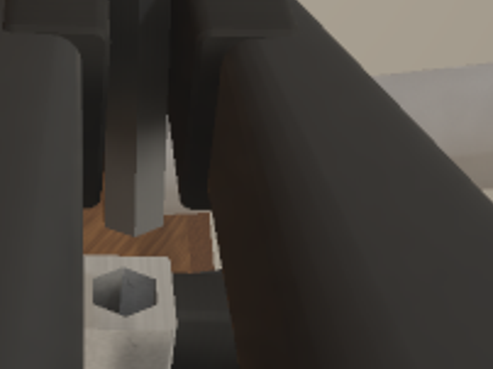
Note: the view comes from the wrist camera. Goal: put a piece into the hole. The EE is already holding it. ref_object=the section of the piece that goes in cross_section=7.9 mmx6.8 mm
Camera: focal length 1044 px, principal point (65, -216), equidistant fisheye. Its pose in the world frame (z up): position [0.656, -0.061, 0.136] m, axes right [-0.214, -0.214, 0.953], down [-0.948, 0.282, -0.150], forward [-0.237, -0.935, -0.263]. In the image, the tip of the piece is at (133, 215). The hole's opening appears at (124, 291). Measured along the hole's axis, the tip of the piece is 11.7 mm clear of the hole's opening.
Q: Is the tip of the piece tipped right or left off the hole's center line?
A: right
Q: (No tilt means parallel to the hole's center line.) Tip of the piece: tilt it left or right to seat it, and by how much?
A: Left by 3°
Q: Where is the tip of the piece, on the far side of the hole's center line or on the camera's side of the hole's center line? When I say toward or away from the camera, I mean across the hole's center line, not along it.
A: far side
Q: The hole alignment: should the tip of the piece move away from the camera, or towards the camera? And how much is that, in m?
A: towards, 0.001 m
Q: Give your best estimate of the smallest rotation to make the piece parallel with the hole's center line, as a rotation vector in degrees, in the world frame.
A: [0, -3, 0]
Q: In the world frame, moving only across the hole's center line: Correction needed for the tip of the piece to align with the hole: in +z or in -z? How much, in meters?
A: 0.000 m
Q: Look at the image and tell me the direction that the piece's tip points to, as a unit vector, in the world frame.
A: [-0.98, 0.00, -0.20]
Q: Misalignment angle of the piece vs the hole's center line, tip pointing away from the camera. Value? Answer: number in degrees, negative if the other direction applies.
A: 0
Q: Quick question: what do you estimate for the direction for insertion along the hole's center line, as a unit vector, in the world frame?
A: [-0.97, 0.00, -0.25]
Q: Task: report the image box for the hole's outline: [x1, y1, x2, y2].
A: [92, 268, 157, 315]
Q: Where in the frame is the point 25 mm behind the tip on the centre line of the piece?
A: (136, 37)
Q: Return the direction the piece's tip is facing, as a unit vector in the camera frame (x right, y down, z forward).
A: [0.02, 0.96, 0.28]
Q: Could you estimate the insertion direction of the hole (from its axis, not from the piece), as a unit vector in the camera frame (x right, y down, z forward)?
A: [-0.03, 0.96, 0.29]
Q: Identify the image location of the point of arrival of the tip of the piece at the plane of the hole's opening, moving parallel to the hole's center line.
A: (127, 284)
